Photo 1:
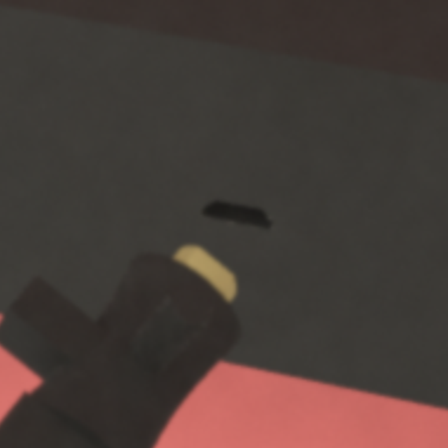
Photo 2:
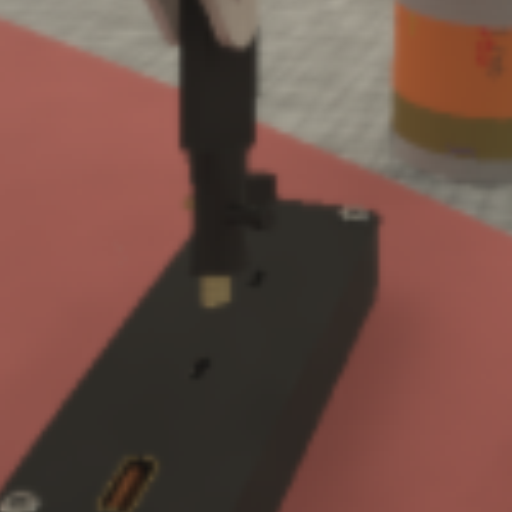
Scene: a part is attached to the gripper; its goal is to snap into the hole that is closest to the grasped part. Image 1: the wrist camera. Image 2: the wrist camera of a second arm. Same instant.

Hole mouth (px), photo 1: (237, 214)
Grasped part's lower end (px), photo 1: (213, 265)
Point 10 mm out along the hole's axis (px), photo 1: (217, 276)
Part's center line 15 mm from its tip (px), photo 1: (135, 368)
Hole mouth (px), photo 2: (200, 368)
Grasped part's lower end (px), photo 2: (219, 302)
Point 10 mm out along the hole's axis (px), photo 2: (197, 319)
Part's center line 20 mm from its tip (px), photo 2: (218, 184)
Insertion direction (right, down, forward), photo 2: [-0.03, 0.76, 0.65]
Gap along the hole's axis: 13.7 mm
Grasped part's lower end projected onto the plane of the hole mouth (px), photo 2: (222, 371)
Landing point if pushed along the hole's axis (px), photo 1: (240, 178)
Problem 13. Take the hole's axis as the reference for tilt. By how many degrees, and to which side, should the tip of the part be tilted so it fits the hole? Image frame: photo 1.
14° to the left
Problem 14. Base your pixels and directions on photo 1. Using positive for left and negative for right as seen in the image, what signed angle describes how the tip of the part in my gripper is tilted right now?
-14°
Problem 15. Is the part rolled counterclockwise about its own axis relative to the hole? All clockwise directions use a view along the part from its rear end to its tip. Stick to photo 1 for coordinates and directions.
No
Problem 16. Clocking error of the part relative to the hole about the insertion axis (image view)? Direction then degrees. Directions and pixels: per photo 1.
CW 24 deg
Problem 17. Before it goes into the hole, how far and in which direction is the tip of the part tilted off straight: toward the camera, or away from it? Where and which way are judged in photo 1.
5° toward the camera
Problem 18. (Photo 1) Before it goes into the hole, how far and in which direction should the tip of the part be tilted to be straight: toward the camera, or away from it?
5° away from the camera
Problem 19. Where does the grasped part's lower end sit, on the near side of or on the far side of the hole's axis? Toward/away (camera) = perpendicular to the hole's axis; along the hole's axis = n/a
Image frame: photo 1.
Near side
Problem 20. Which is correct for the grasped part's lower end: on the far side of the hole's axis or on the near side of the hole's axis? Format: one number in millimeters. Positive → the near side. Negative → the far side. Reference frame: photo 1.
4.0
